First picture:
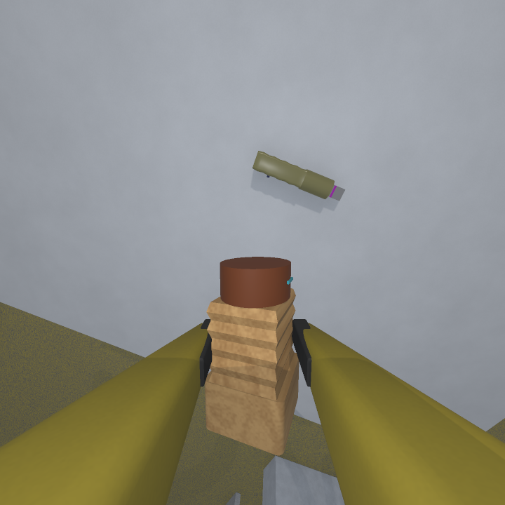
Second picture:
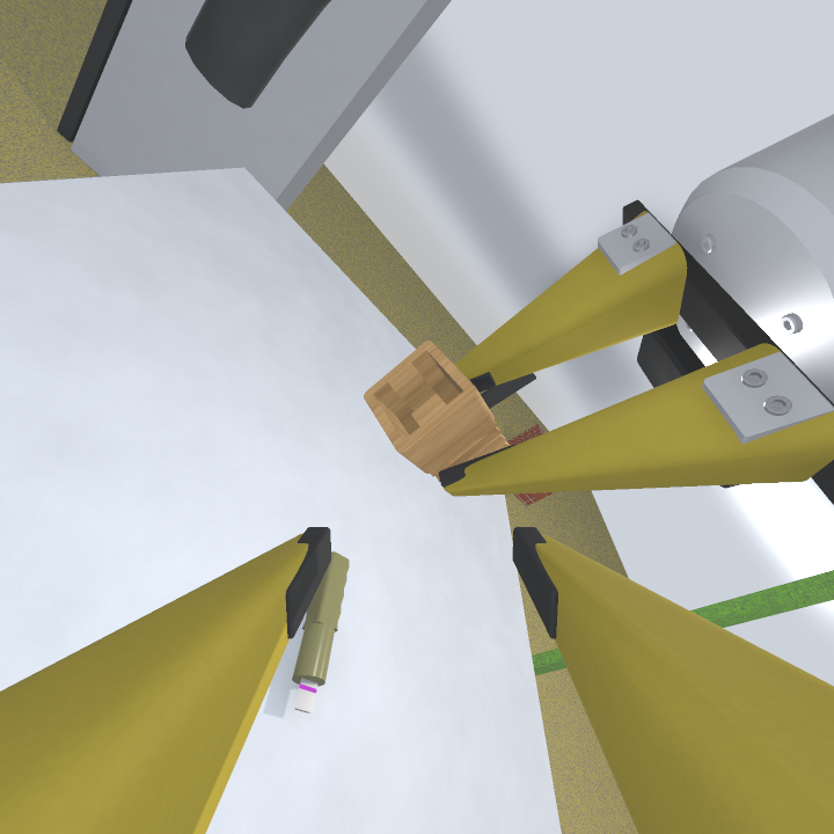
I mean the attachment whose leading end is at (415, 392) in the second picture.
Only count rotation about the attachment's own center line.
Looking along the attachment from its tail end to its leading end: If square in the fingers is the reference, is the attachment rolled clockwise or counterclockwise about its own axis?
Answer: clockwise

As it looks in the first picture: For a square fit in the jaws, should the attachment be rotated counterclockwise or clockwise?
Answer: counterclockwise

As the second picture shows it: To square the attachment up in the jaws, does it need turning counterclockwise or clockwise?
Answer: clockwise

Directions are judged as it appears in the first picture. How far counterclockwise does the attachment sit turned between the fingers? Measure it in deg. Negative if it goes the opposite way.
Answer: -21
